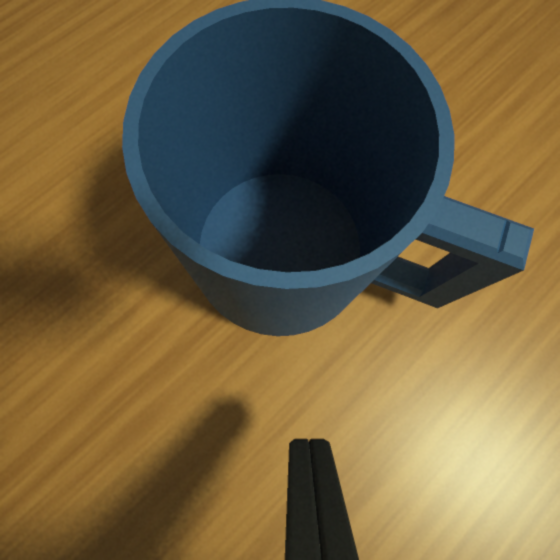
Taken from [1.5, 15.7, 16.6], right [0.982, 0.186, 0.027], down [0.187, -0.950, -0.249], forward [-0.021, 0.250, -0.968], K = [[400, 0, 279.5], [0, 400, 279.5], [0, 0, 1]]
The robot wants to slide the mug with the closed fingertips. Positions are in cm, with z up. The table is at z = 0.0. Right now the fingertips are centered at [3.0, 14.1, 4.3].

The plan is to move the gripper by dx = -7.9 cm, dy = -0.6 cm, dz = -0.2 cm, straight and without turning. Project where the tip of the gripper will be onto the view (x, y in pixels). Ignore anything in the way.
[39, 414]

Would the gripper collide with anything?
No.
